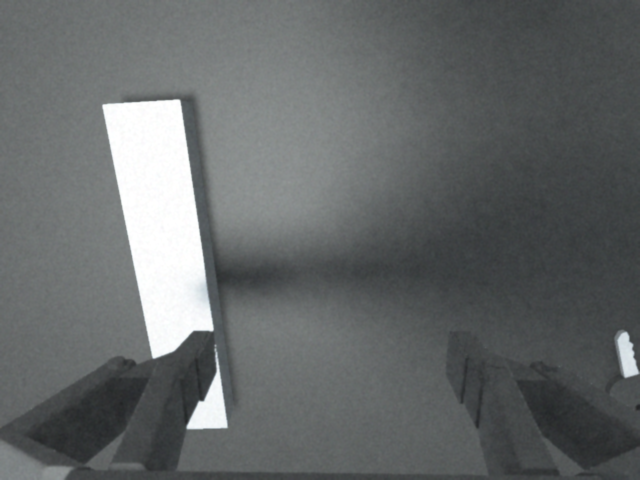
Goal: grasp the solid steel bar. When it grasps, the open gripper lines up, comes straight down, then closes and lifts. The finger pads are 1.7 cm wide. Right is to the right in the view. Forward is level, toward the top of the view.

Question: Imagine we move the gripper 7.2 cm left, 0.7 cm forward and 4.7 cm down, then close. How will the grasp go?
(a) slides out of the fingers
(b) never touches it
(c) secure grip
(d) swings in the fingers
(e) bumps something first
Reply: c

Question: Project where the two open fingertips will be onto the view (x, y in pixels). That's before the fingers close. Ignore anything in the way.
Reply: [87, 279] and [261, 279]

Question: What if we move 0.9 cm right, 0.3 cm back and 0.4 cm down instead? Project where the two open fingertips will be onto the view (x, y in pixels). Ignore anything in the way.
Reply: [243, 353] and [468, 354]

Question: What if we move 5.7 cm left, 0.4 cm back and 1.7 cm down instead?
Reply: [85, 333] and [287, 334]

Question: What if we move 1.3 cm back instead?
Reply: [218, 382] and [443, 383]
